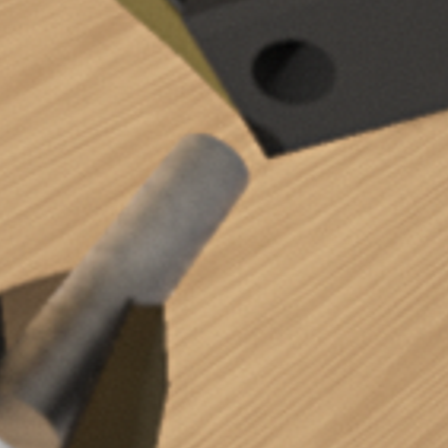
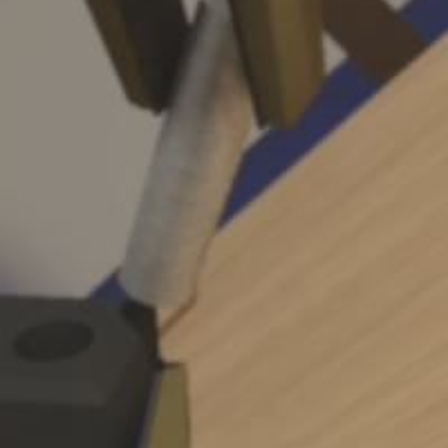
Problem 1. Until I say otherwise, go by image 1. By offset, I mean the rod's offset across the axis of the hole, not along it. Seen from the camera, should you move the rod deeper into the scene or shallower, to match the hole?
Shallower

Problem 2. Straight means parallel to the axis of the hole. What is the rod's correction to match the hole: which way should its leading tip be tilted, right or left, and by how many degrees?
Left, 21 degrees

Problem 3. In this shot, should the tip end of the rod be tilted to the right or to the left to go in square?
It should be tilted to the left.

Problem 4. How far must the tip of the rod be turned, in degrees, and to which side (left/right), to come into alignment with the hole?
21 degrees, left

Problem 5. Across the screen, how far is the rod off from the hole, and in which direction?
6.9 mm to the left
